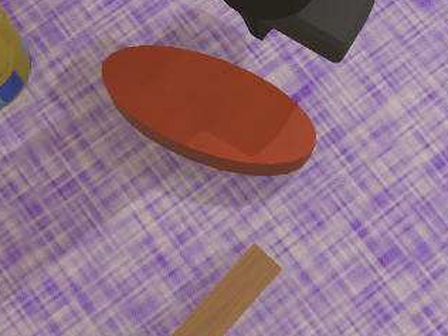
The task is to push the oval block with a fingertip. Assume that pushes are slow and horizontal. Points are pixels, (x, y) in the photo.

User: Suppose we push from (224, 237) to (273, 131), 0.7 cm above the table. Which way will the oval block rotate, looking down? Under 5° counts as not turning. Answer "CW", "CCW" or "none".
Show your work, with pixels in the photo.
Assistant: In the photo, it goes mostly up.
The center of mass is at (208, 111). Projected to the push's height, it's at (208, 117).
The push's line passes right of the center of mass.
Pushing up, right of the center of mass, turns it counterclockwise.
Answer: CCW
